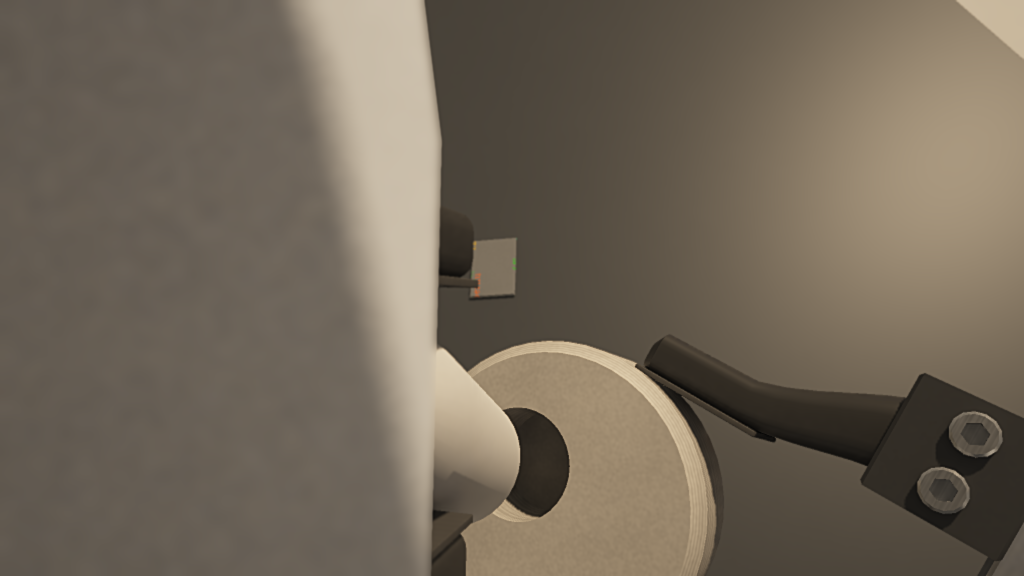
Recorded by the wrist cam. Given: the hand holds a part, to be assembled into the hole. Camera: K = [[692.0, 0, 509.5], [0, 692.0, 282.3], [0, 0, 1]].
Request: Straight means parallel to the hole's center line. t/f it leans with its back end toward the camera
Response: true

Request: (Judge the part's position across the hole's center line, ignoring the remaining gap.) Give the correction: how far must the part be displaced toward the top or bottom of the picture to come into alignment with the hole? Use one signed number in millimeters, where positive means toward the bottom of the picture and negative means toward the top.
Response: +1.7 mm

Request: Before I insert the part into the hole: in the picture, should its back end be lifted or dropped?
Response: Dropped
